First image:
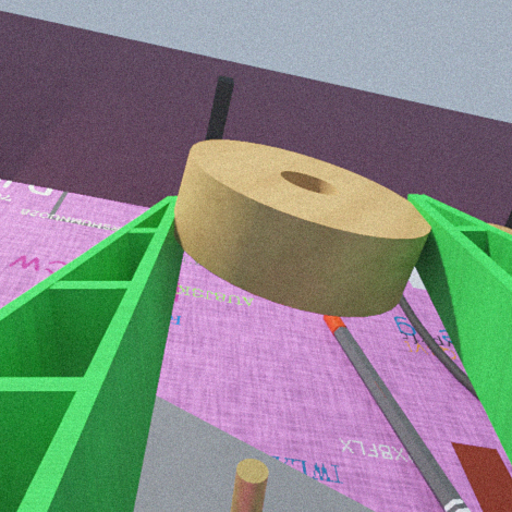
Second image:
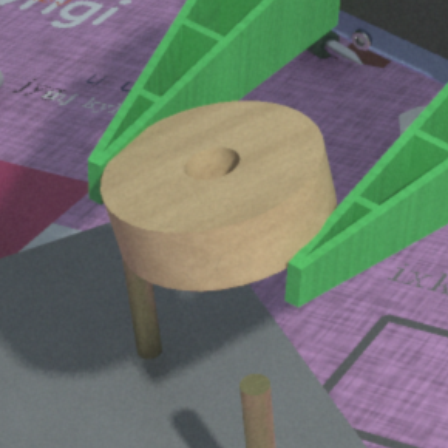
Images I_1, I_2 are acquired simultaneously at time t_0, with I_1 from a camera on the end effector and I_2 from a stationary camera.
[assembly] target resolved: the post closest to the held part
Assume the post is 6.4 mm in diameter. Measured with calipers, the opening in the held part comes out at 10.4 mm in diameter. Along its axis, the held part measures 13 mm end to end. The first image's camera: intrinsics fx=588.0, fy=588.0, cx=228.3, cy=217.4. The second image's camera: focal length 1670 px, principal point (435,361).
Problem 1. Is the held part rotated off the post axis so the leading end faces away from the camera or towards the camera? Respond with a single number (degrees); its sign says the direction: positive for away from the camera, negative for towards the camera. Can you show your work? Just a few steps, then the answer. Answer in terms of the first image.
If it were straight, the held part would be seen about 67° from end-on
It's seen about 69° from end-on
Its tail end leans 69 - 67 = 2° away from the camera, so its leading end points towards the camera
Answer: -2
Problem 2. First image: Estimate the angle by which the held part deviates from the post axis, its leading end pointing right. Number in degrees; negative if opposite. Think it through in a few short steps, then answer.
Leading end at (285,252)
10 mm back along its center line: (303,200)
If it were straight, that would be at (293,199)
The difference has a component of 9.9 px right
At about 5.92 px/mm, that's 9.9 / 5.92 = 1.7 mm
Its tail end leans asin(1.7 / 10) = 10° that way, so its leading end points left
Answer: -10
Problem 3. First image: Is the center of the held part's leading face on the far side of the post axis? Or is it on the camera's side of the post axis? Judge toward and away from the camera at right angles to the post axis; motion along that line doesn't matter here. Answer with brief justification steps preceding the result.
The first image: leading end at (285,252), post at (252,470)
The second image: leading end at (228,222), post at (254,384)
Let g be the gap along the axis, d the offset away from the first image's camera, and s the offset to the right in the first image
s ≈ -0.1 mm
In the first image it looks 35.8 mm out along the axis: 0.73 g + 0.69 d = 35.8
In the second image it looks 30.9 mm out along the axis: 0.7 g - 0.51 d + 0.5 s = 30.9
Solving: g = 46.3 mm, d = 2.9 mm
Answer: far side
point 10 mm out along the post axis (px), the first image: (258,430)
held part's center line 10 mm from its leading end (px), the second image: (216,178)
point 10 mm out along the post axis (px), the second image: (251,350)
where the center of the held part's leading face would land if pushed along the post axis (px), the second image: (245,393)
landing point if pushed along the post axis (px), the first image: (253,459)
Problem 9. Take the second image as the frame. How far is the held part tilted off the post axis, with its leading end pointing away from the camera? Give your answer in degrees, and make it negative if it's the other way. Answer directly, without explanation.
-5
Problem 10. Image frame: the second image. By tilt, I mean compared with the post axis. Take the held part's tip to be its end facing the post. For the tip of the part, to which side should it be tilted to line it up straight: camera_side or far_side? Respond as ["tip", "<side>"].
["tip", "far_side"]
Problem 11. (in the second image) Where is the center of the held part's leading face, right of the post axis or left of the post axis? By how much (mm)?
left, 2.1 mm
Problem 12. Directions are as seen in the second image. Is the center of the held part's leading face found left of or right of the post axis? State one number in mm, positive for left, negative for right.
2.1
